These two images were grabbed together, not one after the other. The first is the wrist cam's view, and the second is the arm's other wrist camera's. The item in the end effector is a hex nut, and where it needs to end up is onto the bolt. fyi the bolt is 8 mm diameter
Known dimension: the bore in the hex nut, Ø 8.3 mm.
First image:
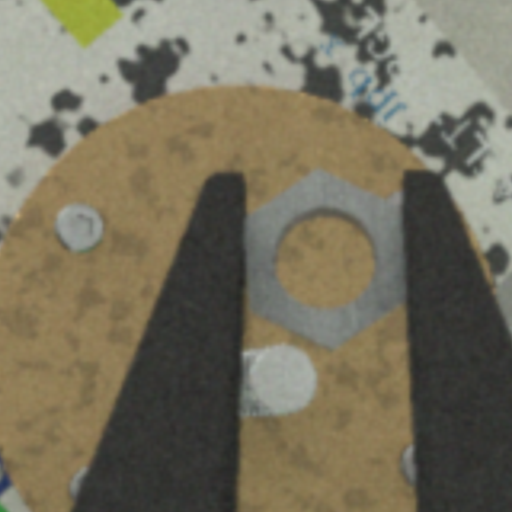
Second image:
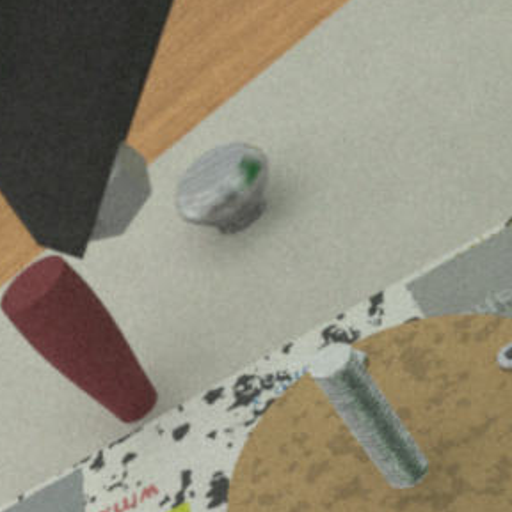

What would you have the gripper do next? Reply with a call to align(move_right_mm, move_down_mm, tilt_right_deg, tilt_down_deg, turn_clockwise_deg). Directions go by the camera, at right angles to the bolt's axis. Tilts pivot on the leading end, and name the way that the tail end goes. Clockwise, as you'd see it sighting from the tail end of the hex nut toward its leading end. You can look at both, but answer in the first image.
align(8.7, 8.1, 17, -1, 0)
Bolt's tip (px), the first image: x=284, y=379
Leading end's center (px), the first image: x=325, y=265
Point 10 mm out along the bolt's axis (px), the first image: x=309, y=376
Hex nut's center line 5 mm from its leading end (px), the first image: x=325, y=259
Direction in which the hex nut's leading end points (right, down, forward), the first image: [0.07, 0.12, 0.99]
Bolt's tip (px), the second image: x=329, y=358
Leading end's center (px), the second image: x=117, y=201
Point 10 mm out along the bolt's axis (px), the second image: x=301, y=318
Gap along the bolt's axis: 0.0453 m
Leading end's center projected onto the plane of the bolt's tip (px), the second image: x=266, y=397
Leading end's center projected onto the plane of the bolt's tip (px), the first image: x=207, y=305

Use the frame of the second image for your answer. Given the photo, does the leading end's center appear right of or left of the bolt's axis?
Left

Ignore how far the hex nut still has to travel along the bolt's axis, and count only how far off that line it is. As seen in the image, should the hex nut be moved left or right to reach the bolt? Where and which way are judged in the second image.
Right

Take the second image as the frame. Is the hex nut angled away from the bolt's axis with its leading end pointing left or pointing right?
Right
